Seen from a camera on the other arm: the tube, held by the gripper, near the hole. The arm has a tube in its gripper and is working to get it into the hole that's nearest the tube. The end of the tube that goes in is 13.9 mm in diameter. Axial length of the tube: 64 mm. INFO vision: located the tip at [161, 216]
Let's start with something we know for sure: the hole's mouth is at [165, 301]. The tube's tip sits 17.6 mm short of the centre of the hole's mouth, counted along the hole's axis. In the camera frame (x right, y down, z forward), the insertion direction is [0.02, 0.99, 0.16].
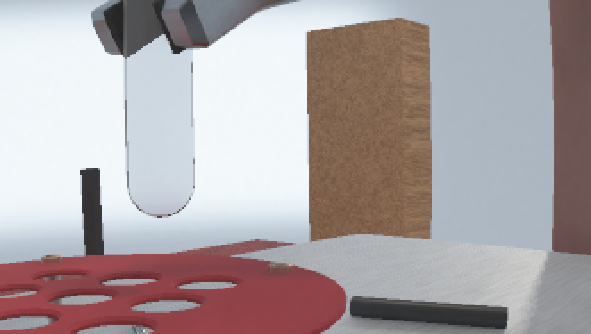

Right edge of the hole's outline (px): [202, 299]
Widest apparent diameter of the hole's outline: 73 px
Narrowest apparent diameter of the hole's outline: 16 px
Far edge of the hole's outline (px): [165, 294]
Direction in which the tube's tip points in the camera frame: [0.02, 0.99, 0.16]
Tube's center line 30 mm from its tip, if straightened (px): [157, 69]
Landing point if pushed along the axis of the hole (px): [165, 301]
